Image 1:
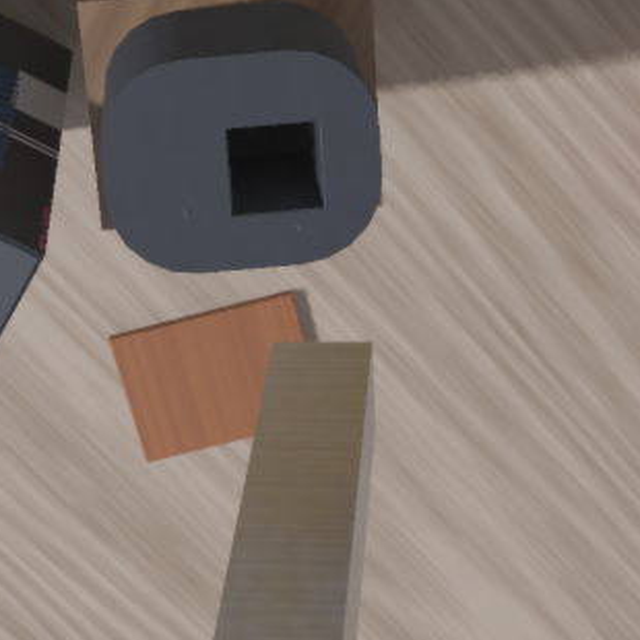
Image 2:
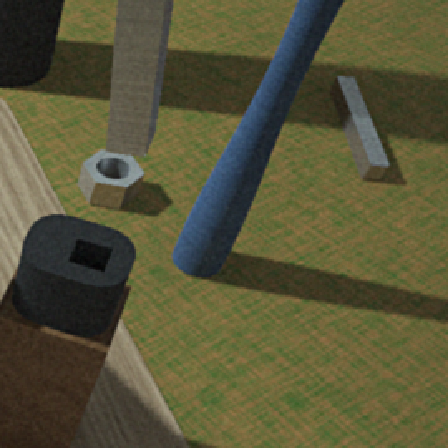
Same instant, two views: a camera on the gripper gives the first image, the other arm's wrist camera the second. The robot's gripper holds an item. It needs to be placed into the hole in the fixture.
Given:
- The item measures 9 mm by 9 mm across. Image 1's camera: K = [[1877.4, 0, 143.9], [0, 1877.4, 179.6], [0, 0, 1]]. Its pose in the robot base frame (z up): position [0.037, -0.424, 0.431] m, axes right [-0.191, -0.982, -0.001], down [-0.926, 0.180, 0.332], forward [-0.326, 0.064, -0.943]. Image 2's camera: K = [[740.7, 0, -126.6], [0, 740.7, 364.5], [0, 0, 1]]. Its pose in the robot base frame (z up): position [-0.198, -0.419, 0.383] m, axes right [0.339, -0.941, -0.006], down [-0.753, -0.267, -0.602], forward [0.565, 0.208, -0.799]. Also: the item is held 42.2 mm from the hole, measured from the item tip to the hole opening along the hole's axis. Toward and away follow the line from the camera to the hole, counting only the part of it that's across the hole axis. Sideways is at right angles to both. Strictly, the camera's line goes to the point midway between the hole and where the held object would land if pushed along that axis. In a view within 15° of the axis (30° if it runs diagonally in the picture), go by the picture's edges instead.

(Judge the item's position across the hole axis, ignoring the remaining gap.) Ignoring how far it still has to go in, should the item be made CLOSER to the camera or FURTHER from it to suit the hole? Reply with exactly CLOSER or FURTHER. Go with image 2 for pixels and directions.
FURTHER

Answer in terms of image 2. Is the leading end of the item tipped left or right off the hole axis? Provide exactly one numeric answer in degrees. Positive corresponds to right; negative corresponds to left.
10

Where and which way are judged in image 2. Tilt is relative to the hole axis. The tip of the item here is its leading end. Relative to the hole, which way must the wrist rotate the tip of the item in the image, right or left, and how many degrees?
Left, 10 degrees

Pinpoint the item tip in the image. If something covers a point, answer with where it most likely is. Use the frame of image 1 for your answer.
x=324, y=381

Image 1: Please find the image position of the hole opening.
x=276, y=168

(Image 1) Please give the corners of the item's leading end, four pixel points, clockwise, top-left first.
x=280, y=344, x=365, y=344, x=368, y=418, x=285, y=417

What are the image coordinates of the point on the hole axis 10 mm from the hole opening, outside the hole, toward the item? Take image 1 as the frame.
x=282, y=199

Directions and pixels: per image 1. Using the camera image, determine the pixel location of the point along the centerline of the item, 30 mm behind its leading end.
x=297, y=572

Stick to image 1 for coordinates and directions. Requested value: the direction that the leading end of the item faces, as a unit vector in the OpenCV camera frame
[0.16, -0.40, 0.90]

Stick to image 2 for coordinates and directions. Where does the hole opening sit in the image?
x=91, y=254

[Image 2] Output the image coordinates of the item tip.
x=130, y=144

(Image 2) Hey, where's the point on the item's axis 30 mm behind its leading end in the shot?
x=143, y=21

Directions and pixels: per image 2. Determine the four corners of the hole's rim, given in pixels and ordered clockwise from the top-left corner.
x=78, y=238, x=113, y=248, x=104, y=272, x=68, y=261

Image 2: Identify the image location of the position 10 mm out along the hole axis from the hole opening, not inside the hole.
x=99, y=228

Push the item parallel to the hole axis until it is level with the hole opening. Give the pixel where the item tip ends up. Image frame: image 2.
x=89, y=270

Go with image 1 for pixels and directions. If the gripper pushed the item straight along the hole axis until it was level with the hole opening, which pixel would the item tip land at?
x=291, y=220

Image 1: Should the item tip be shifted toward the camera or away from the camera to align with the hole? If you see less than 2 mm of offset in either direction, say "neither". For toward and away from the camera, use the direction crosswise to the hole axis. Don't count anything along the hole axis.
Toward

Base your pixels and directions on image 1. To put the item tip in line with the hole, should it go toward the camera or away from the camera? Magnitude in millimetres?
Toward, 6.4 mm
